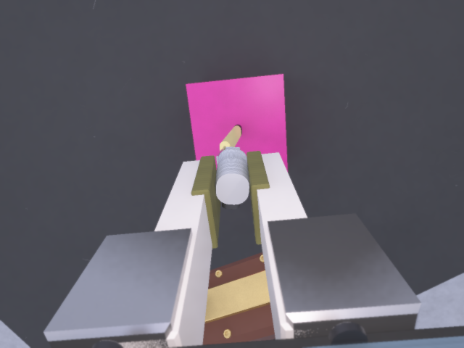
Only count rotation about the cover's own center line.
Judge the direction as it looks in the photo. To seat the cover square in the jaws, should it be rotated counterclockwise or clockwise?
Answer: counterclockwise

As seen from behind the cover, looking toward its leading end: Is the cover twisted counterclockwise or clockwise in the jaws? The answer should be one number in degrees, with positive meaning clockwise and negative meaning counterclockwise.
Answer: 9

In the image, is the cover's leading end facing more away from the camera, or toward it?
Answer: away
